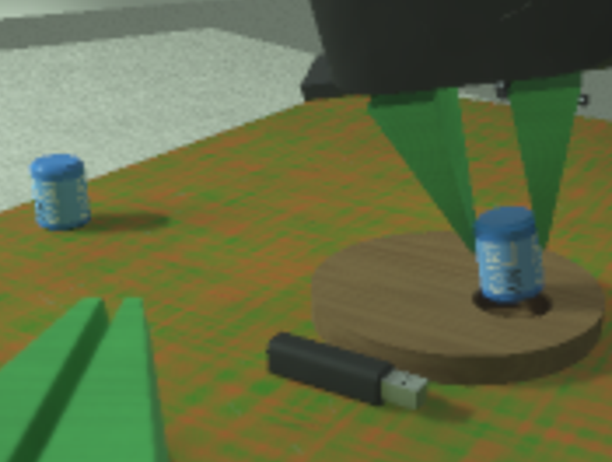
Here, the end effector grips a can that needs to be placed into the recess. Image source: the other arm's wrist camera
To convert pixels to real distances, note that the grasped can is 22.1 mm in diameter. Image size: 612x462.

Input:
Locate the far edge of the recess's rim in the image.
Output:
(513, 285)

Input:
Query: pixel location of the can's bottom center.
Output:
(513, 291)

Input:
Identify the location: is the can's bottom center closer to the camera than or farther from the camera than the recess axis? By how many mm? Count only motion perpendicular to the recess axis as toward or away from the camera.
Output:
Hard to tell from this view: somewhere between 2.0 mm closer and 11.0 mm farther. A closer look or another angle would help.

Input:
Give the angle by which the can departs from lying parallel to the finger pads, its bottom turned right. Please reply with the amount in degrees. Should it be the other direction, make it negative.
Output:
0

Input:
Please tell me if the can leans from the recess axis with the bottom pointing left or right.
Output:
right

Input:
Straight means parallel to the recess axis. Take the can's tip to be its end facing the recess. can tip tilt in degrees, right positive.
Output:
11

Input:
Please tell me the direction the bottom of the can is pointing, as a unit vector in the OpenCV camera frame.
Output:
[0.16, 0.89, 0.42]

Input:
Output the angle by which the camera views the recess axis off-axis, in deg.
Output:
65

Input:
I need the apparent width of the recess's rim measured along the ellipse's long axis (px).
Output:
76

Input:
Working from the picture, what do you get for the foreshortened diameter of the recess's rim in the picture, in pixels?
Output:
32

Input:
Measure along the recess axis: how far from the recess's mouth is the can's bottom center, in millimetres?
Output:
1.9 mm

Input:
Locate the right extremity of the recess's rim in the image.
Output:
(550, 304)

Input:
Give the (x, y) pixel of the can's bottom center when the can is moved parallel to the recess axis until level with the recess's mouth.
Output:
(513, 296)

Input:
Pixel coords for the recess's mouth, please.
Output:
(512, 300)
